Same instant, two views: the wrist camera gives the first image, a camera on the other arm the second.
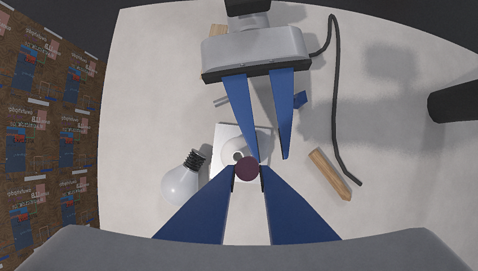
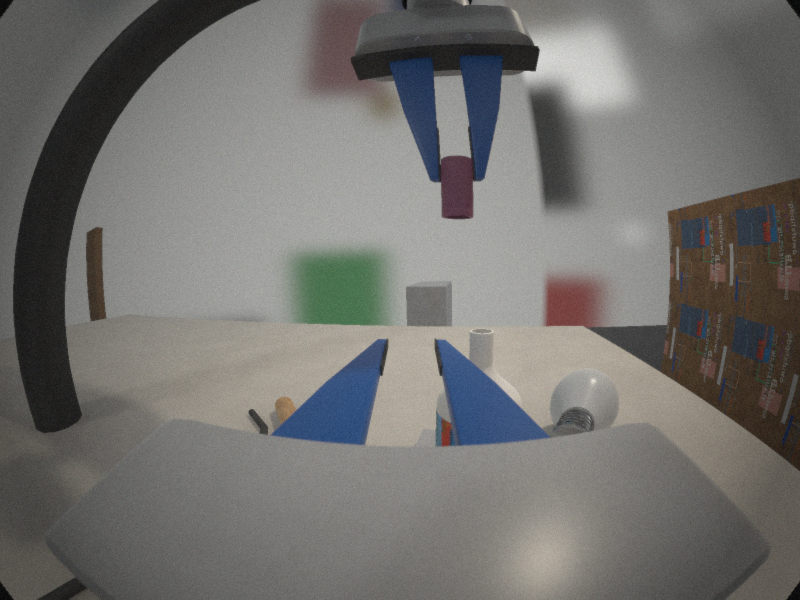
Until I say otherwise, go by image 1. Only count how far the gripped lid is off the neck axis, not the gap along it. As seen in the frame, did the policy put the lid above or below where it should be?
Below
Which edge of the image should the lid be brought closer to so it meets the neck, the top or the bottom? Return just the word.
top
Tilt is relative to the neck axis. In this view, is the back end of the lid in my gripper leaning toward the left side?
Yes
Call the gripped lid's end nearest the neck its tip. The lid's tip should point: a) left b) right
a
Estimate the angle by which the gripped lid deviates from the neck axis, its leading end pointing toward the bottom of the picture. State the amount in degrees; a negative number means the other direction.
1
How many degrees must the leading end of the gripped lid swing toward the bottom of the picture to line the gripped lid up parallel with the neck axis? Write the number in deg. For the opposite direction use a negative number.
-1
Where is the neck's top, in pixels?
x=237, y=156
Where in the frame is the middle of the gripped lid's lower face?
x=248, y=166
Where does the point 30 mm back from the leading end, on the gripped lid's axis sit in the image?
x=247, y=169
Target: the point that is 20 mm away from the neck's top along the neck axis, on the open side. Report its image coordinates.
x=236, y=157
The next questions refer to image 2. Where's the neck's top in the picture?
x=482, y=331
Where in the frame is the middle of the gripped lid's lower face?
x=457, y=217
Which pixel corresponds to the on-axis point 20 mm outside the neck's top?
x=482, y=292
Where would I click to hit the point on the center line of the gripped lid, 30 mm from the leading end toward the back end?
x=456, y=162
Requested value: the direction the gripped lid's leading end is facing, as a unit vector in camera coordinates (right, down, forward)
[-0.01, 0.99, 0.13]
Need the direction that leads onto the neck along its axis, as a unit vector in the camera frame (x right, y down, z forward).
[0.03, 0.99, 0.11]
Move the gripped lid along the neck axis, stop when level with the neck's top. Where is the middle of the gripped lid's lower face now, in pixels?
x=459, y=329
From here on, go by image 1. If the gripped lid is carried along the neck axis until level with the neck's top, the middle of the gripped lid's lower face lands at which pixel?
x=248, y=161
